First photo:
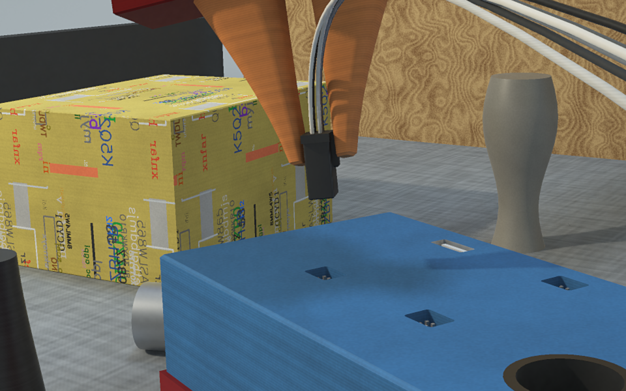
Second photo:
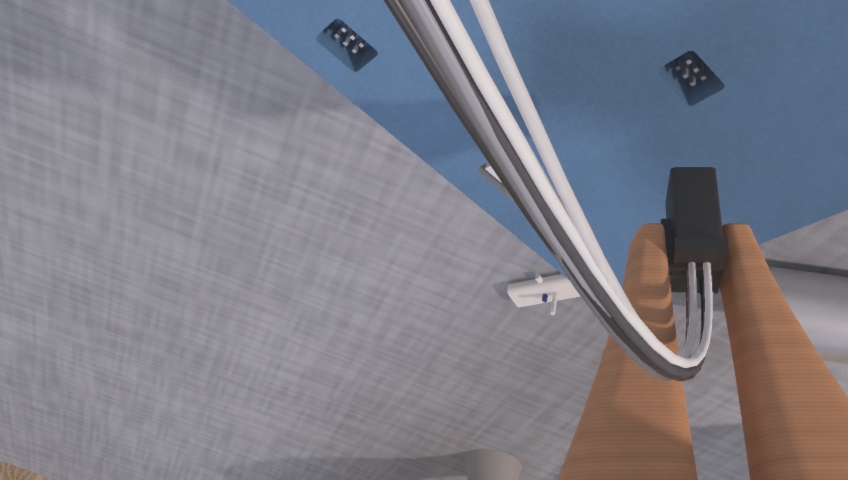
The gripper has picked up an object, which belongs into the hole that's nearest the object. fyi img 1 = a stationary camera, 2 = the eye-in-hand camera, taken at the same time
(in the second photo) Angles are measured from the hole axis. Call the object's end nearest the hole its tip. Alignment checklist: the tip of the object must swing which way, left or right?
right
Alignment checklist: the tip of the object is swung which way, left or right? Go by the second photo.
left
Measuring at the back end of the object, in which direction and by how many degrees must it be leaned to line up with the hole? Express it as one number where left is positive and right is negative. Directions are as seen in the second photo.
+5°
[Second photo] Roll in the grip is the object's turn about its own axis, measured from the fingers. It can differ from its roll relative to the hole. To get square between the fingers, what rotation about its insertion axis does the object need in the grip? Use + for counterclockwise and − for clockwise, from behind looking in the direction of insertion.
-8°
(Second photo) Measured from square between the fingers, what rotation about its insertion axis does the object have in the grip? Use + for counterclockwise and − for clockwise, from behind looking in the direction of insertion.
8°
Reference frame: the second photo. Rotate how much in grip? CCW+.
-8°
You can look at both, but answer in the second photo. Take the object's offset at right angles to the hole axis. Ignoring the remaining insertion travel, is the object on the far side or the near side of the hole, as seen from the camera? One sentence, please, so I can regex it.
It is on the far side.
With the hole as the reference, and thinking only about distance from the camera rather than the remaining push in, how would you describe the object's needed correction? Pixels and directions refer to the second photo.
Closer to the camera
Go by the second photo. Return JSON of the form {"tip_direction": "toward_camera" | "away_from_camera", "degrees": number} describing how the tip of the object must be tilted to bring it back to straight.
{"tip_direction": "away_from_camera", "degrees": 5}
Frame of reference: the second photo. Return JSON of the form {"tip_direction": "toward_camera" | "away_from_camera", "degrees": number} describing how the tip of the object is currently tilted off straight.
{"tip_direction": "toward_camera", "degrees": 5}
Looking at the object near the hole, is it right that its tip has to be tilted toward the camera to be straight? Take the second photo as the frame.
No
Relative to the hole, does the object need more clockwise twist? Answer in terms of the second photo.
No.
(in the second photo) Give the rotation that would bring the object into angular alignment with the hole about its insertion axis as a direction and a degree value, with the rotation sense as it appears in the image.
anticlockwise 41 deg
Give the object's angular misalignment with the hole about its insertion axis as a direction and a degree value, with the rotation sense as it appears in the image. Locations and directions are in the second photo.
clockwise 41 deg
